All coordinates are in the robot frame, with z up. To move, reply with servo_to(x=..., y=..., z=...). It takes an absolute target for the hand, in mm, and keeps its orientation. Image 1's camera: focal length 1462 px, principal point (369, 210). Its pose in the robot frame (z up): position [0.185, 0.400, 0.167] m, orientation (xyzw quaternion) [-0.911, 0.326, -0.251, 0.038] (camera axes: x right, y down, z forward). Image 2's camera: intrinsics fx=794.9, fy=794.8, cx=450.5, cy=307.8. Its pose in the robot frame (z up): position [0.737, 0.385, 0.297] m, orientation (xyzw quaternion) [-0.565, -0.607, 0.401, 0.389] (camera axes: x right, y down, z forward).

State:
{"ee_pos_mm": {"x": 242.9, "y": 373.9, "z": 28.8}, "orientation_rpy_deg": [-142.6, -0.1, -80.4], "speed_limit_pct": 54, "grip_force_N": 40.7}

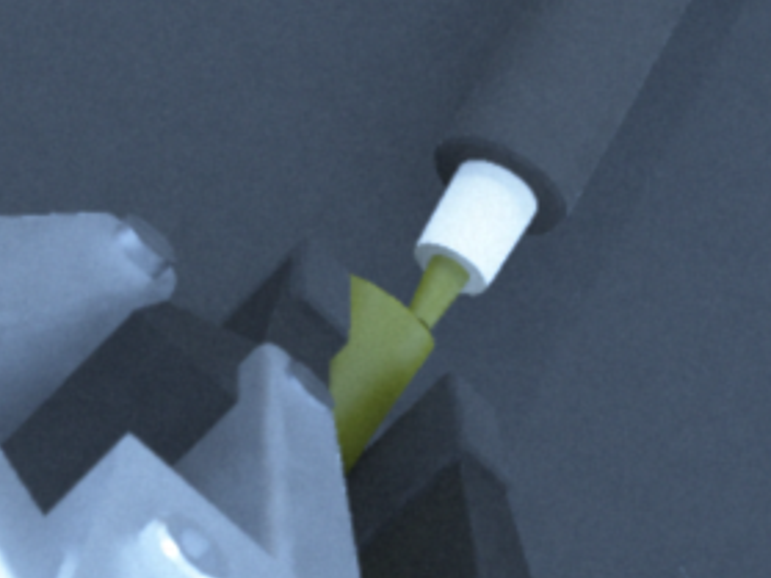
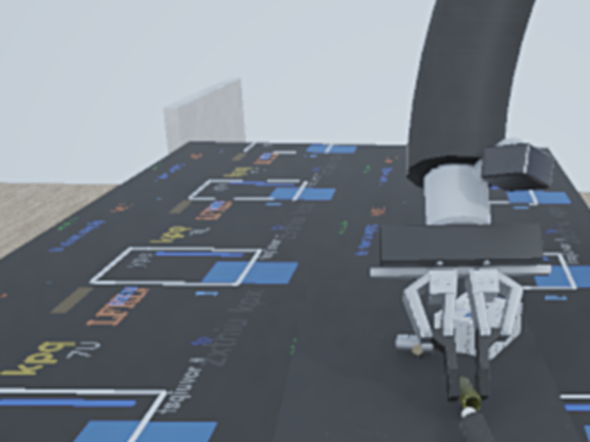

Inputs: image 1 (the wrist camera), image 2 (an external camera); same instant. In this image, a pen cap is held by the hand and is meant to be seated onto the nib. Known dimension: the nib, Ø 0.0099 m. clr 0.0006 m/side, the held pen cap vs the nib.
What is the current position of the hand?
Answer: {"x": 242.9, "y": 373.9, "z": 28.8}
